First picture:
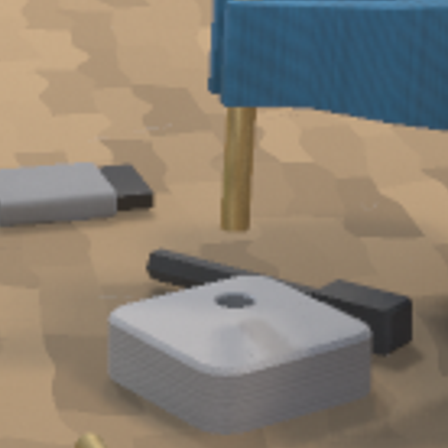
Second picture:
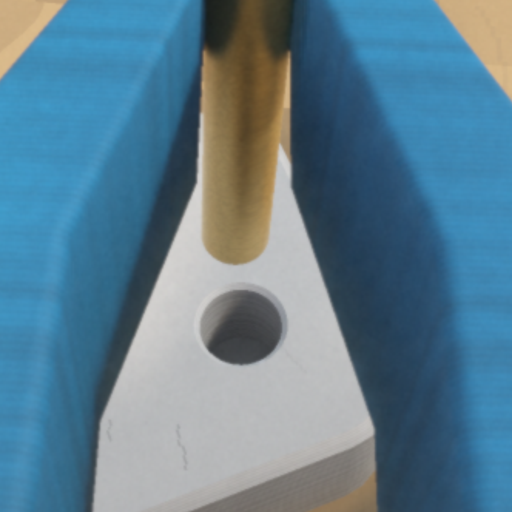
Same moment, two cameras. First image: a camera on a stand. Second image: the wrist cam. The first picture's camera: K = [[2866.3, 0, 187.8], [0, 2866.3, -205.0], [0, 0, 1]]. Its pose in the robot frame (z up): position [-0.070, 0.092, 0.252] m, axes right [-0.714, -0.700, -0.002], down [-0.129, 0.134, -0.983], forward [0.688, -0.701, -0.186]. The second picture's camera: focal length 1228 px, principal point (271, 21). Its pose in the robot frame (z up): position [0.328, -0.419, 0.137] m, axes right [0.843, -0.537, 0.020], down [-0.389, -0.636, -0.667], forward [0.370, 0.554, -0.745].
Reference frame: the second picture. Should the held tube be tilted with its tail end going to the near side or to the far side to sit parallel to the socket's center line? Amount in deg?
4° to the far side
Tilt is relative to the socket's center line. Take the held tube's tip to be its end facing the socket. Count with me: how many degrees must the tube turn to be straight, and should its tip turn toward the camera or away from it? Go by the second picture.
4 degrees, toward the camera.
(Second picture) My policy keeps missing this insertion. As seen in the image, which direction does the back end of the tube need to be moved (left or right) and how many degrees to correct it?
Left, 2 degrees
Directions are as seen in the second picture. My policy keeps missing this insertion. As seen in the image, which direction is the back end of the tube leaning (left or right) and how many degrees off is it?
Right, 2 degrees
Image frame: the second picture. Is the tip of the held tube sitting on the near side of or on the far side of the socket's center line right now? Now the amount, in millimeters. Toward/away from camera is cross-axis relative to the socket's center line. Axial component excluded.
0.4 mm to the far side
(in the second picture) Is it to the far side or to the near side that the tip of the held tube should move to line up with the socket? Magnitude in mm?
0.4 mm to the near side
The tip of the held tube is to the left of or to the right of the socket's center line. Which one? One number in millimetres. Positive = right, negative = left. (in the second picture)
-0.6
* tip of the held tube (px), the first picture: (234, 228)
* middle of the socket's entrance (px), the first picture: (235, 300)
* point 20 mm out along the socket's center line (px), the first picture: (235, 217)
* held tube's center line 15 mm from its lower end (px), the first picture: (238, 164)
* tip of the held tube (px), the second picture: (235, 233)
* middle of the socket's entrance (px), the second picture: (240, 323)
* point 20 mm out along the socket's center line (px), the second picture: (241, 224)
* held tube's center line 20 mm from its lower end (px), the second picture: (242, 122)
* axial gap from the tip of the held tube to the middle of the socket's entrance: 17.6 mm
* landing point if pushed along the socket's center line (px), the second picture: (235, 320)
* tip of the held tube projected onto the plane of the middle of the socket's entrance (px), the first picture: (234, 301)
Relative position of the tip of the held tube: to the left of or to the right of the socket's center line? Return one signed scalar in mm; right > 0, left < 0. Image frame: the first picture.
-0.3
